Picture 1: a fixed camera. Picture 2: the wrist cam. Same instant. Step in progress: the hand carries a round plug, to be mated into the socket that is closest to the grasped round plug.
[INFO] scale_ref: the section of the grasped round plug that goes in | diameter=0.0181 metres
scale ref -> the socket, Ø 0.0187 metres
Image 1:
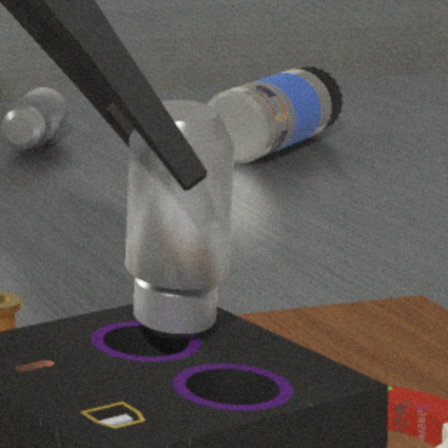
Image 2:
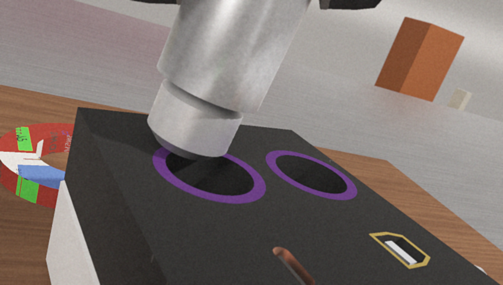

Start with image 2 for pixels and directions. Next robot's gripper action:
Swing the round plug's top 7° left, pivoting on its lower end. Shift the round plug 7 mm right and 7 mm to the near side. Then guide it straight in.
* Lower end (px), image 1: [174, 325]
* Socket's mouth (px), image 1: [146, 340]
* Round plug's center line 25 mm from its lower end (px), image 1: [178, 219]
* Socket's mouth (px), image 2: [210, 170]
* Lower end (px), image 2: [183, 144]
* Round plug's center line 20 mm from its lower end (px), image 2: [220, 60]
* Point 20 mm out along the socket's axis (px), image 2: [240, 78]
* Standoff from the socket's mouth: 1 mm
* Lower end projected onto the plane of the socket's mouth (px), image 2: [182, 148]
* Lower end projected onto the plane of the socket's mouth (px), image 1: [174, 329]

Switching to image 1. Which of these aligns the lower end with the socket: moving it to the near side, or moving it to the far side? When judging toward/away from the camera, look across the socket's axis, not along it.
Near side

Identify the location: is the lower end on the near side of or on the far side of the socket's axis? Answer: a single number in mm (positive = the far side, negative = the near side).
8

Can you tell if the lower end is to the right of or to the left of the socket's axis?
Right
